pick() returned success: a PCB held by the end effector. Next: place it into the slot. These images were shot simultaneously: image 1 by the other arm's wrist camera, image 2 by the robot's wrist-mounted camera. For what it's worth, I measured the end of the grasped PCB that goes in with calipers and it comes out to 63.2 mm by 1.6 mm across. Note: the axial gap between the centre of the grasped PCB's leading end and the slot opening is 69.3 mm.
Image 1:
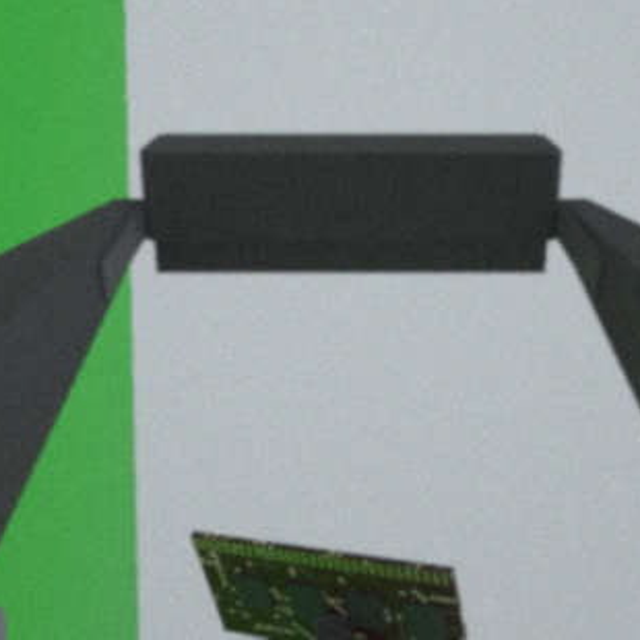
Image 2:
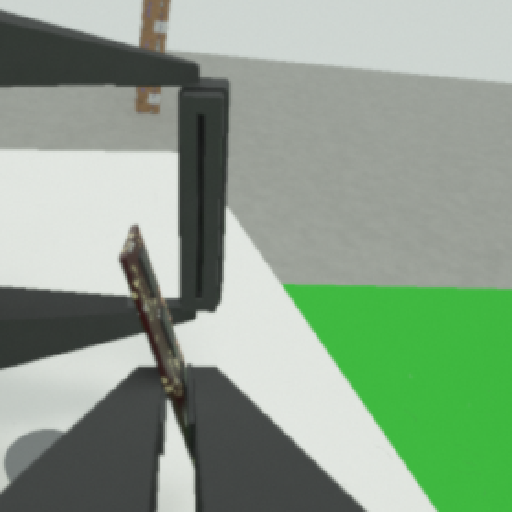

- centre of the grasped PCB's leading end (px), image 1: [313, 549]
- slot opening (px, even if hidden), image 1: [350, 259]
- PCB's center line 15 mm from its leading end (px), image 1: [327, 597]
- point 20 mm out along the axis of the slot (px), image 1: [350, 350]
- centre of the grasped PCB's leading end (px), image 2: [176, 346]
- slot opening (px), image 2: [199, 214]
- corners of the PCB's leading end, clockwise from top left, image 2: [133, 229], [139, 227], [215, 449], [209, 451]
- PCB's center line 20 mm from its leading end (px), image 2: [176, 380]
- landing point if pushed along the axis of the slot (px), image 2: [199, 237]
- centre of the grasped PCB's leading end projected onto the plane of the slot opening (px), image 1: [308, 259]
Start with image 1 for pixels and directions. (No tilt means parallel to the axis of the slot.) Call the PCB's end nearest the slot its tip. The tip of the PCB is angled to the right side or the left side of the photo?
It is angled to the left side.
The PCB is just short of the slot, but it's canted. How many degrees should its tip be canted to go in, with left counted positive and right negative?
-11.2°
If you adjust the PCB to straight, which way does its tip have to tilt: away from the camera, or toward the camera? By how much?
Away from the camera, 5.7 degrees
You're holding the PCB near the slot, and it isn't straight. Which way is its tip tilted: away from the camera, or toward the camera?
toward
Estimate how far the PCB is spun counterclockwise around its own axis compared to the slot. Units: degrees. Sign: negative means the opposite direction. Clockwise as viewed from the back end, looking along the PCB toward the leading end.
18.0
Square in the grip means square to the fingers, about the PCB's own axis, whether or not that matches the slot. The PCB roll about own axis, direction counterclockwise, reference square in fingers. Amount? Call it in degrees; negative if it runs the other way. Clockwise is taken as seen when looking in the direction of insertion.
18.3
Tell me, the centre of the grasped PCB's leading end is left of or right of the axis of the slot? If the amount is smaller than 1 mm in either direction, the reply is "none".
left
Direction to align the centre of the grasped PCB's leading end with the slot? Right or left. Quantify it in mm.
8 mm right
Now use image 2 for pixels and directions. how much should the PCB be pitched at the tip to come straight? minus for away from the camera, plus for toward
+11.9°
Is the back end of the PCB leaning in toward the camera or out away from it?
toward
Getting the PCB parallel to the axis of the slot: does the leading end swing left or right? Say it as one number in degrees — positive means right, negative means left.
3.8
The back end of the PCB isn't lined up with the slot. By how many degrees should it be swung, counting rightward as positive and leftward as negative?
-3.8°
